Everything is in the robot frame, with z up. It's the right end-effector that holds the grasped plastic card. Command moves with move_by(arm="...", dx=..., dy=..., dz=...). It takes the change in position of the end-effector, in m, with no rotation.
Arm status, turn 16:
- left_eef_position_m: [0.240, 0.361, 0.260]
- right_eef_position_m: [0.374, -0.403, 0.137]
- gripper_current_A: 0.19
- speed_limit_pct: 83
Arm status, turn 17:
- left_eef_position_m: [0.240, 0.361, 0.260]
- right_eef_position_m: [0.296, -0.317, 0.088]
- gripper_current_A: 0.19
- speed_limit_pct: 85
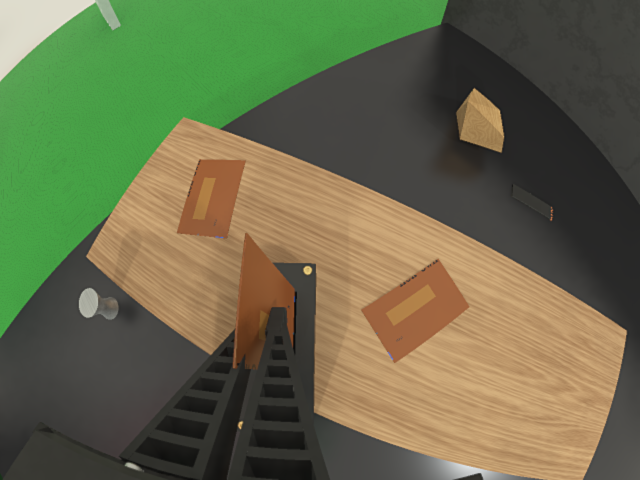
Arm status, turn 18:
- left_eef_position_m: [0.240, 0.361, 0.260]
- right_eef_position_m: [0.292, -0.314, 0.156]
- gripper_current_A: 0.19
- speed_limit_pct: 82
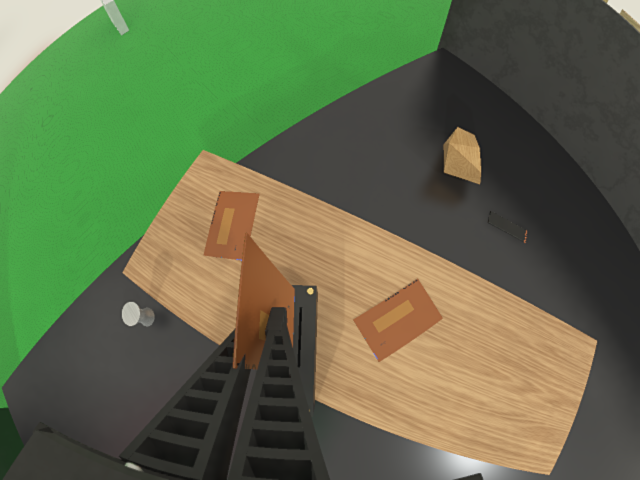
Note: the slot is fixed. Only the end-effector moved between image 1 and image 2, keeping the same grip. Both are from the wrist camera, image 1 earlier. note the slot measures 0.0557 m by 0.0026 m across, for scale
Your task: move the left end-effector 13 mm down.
move_by(arm="left", dx=0.000, dy=0.000, dz=-0.013)
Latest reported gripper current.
0.19 A
